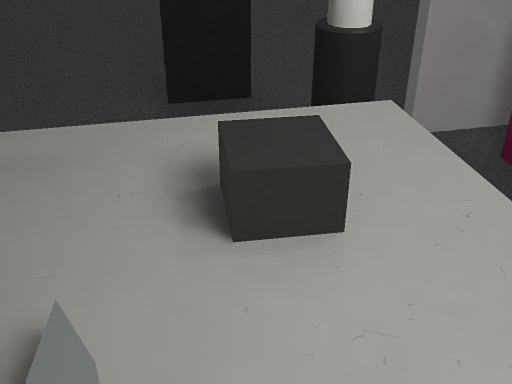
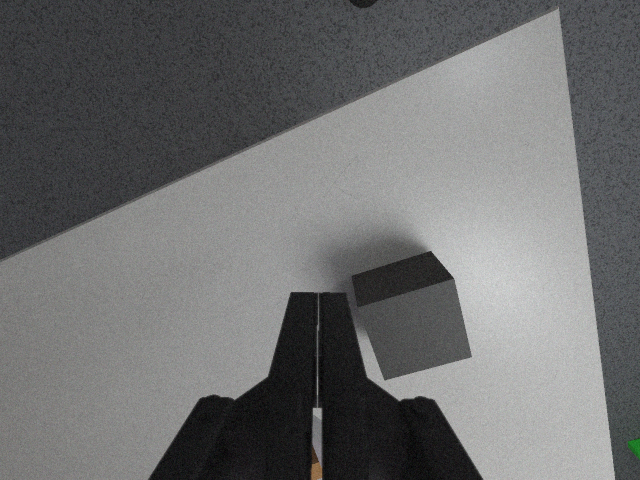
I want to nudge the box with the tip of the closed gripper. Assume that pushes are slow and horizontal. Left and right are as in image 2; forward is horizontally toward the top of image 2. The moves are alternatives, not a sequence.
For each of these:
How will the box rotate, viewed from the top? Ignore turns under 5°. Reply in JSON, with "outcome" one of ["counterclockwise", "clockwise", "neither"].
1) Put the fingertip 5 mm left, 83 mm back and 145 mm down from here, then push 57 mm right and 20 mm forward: {"outcome": "clockwise"}
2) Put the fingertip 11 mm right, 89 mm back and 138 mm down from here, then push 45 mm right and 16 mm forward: {"outcome": "clockwise"}
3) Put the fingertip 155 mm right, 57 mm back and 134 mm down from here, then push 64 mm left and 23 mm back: {"outcome": "neither"}
